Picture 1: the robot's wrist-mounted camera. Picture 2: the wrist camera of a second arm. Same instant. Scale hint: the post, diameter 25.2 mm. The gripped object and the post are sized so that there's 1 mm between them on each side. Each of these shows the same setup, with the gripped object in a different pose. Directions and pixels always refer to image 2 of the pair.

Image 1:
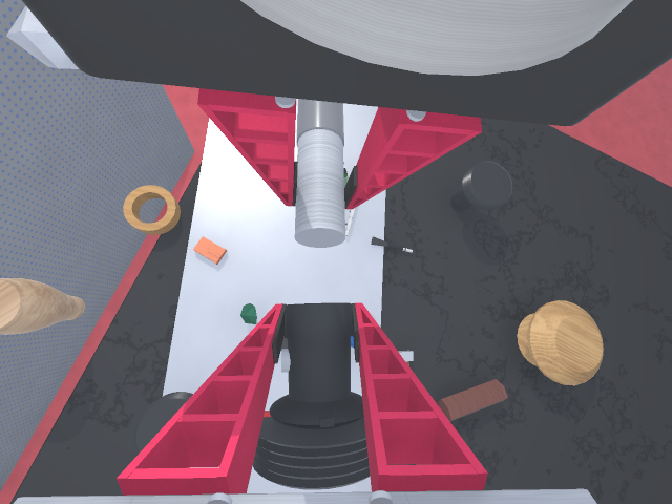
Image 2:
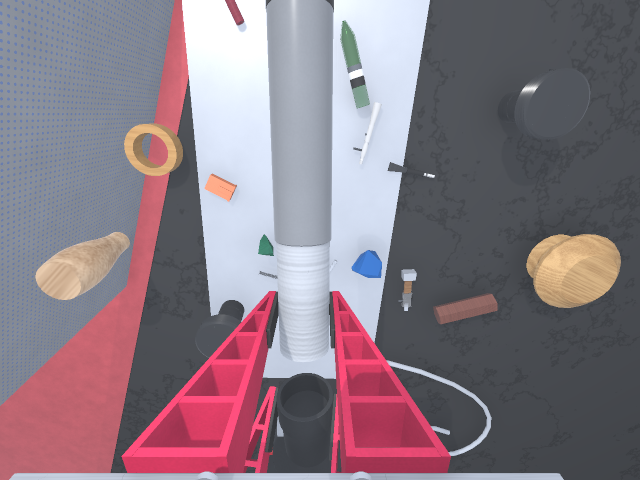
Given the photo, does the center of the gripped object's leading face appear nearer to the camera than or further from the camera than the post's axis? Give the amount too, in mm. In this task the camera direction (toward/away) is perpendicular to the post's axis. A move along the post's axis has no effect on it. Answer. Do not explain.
further, 3.8 mm
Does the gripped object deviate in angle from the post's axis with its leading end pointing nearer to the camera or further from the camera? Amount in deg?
nearer, 9.0°
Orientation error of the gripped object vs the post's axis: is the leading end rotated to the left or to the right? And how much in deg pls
left, 2.6°
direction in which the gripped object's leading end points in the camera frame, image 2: [-0.04, -0.92, -0.38]

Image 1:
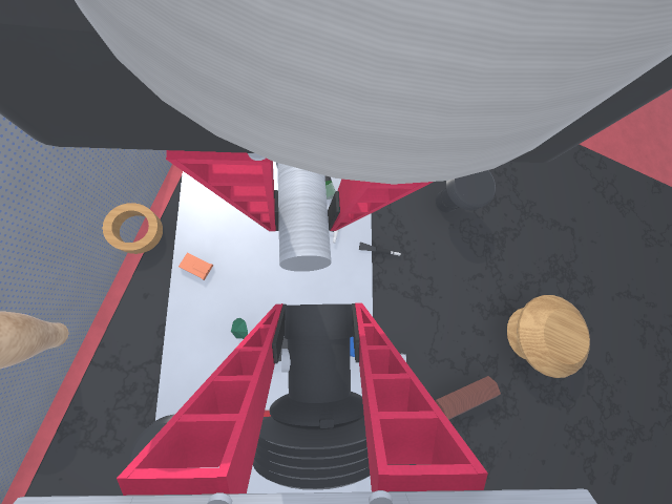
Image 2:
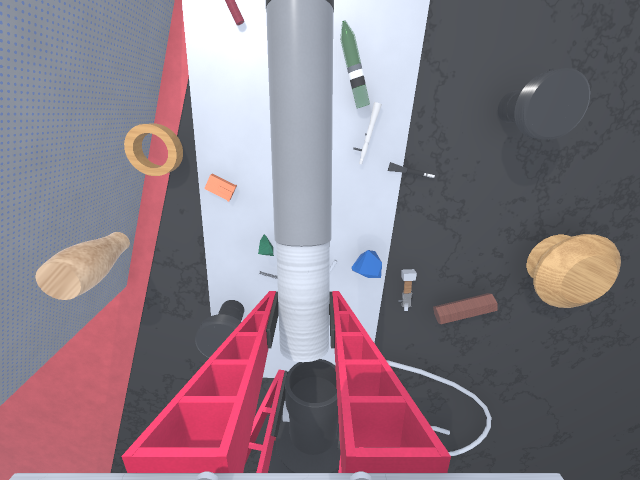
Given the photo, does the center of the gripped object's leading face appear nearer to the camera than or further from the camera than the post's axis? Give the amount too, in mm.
further, 0.1 mm
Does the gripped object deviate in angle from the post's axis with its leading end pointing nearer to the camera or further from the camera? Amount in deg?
nearer, 10.3°
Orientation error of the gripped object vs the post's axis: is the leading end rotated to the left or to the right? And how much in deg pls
right, 1.2°
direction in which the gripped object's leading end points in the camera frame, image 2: [0.03, -0.92, -0.40]

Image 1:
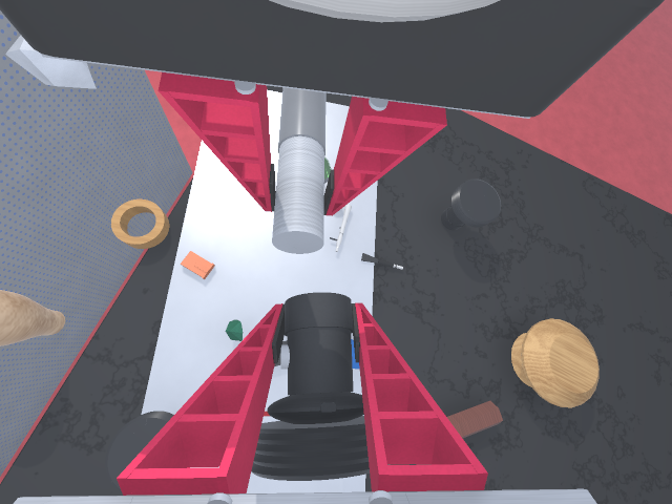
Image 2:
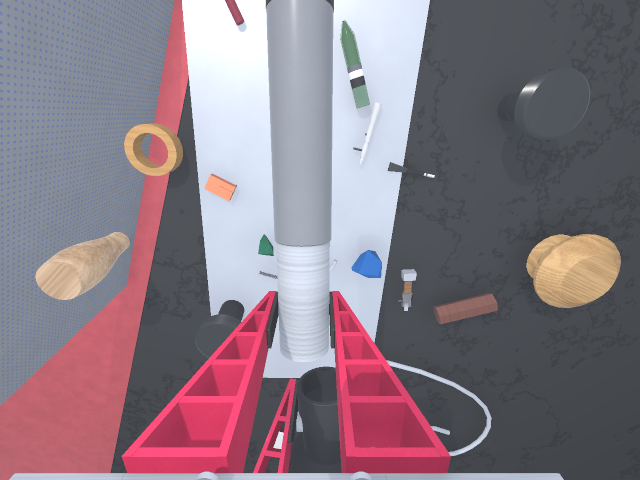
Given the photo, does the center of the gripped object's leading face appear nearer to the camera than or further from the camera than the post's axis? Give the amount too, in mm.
further, 6.1 mm
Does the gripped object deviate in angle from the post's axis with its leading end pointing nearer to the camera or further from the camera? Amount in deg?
further, 0.3°
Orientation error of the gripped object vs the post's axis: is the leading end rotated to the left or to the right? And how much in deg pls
left, 2.2°
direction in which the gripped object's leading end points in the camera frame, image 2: [-0.04, -0.97, -0.23]

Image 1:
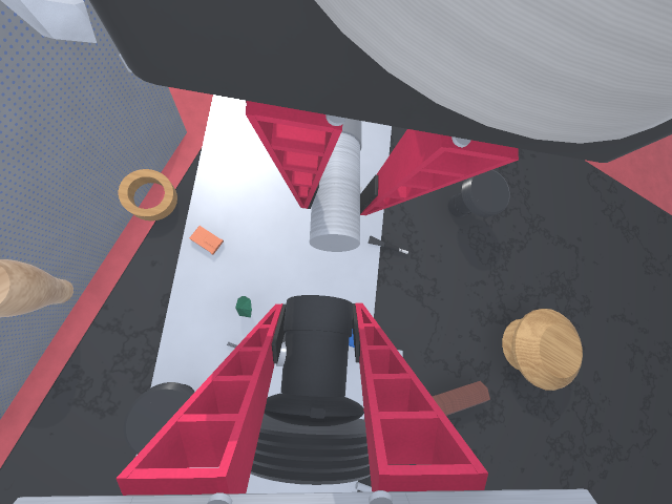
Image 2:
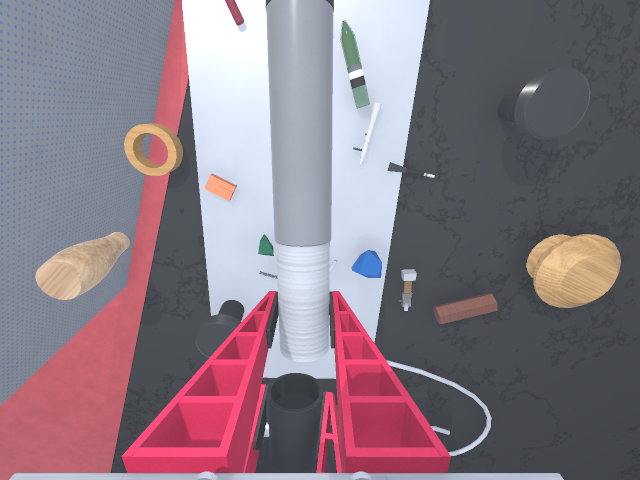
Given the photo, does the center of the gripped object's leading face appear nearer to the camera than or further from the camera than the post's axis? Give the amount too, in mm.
further, 3.9 mm
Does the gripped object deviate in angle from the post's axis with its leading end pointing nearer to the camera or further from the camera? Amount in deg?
further, 1.5°
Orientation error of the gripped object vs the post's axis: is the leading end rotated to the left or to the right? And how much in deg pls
right, 2.2°
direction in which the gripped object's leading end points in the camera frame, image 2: [0.04, -0.98, -0.20]

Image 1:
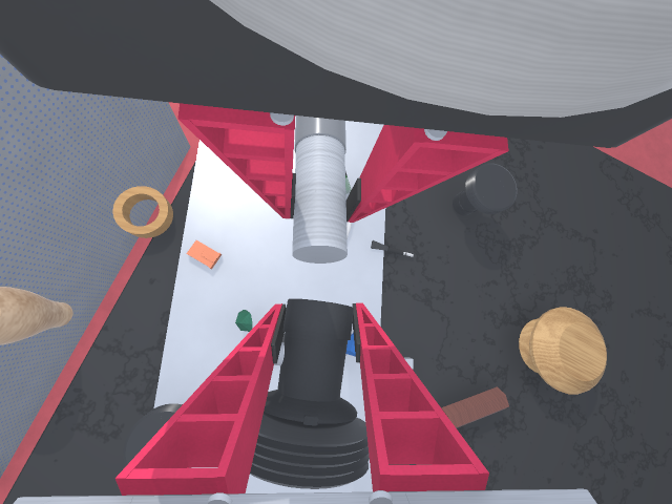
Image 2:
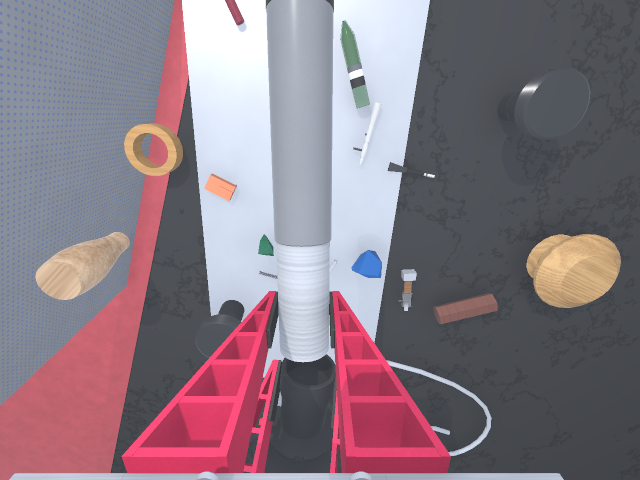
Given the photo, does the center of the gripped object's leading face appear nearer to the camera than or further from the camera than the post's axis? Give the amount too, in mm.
further, 11.7 mm
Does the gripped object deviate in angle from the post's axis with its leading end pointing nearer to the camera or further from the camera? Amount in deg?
nearer, 7.0°
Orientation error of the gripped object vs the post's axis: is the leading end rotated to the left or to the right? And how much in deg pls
right, 6.6°
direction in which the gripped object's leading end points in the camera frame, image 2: [0.12, -0.93, -0.34]
